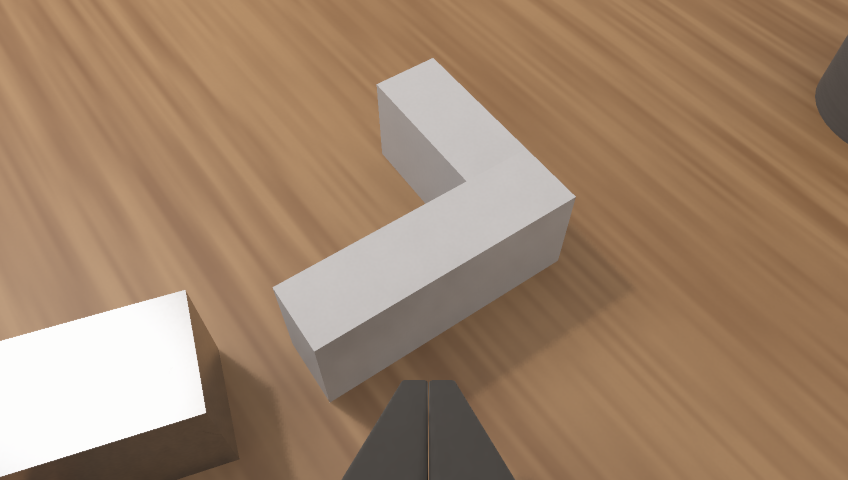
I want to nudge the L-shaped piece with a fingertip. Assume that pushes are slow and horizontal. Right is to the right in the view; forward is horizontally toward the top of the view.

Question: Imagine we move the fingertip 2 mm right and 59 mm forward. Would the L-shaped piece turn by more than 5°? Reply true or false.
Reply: true
